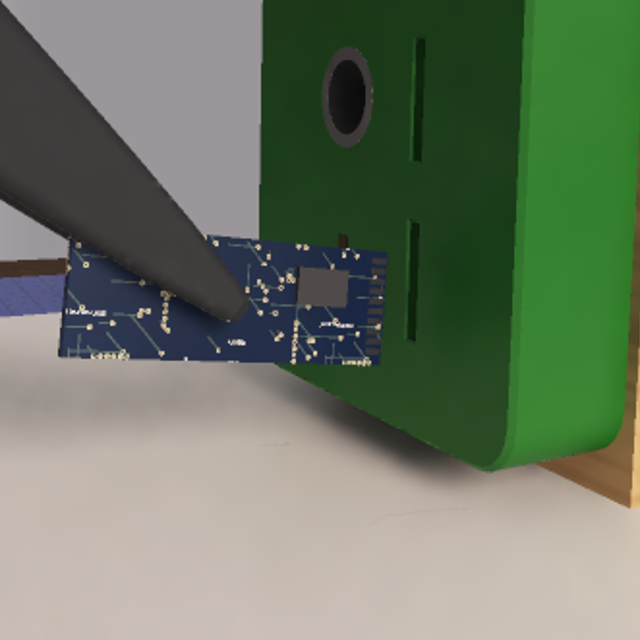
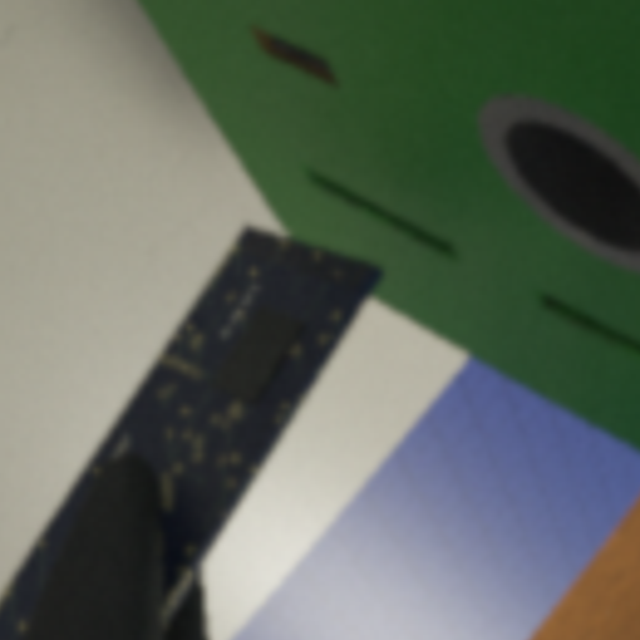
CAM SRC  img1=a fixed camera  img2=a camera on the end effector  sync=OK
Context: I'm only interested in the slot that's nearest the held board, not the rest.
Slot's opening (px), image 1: (411, 281)
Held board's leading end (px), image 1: (382, 308)
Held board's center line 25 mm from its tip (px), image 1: (275, 302)
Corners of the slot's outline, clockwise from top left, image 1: (408, 221), (418, 223), (414, 342), (405, 338)
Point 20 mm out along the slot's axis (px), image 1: (327, 289)
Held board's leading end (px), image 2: (312, 246)
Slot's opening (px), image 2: (377, 212)
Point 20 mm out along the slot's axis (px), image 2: (270, 336)
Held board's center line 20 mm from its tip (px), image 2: (224, 382)
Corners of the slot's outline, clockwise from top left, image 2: (303, 167), (449, 245), (457, 261), (313, 183)
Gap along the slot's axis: 7.6 mm
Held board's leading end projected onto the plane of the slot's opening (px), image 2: (352, 202)
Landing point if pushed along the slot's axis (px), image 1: (413, 305)
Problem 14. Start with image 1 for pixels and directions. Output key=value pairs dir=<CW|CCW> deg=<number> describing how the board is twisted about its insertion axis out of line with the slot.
dir=CCW deg=7
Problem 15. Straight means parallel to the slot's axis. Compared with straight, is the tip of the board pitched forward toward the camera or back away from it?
The tip is pitched back away from the camera.
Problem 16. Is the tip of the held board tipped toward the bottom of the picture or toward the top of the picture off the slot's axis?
Down
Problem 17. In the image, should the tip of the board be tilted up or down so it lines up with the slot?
up
